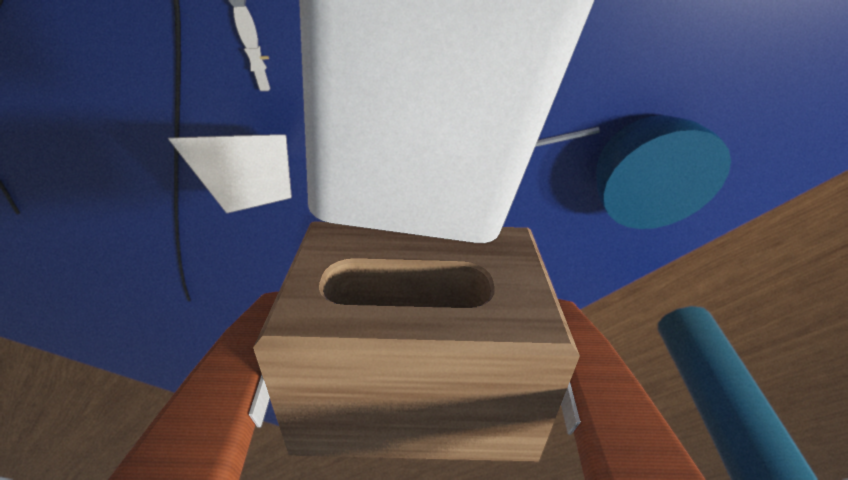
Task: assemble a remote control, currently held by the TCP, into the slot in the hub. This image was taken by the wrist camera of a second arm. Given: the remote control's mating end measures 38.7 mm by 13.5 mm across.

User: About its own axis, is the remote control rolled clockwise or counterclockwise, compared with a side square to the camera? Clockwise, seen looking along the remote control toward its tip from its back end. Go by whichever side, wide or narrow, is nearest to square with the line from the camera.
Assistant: Counterclockwise
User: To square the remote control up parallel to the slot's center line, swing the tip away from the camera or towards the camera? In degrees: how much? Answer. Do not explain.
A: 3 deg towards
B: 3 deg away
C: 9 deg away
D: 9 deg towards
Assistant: D
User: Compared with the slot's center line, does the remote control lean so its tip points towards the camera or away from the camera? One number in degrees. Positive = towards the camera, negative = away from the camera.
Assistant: -9
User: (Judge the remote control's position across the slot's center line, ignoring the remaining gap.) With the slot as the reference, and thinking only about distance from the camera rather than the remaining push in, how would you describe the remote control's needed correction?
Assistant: Further from the camera
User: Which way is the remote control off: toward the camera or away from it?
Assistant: Toward the camera, 4.5 mm.
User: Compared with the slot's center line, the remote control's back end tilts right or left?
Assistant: Right
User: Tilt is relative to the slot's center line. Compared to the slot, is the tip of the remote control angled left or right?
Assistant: Left.
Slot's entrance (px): (407, 281)
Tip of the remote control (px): (406, 211)
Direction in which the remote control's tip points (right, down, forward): [-0.17, 0.72, 0.68]
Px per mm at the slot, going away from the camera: 2.7
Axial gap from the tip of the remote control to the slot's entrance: 22.8 mm
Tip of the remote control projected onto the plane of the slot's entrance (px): (406, 294)
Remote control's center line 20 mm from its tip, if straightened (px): (407, 112)
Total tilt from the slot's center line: 12 deg
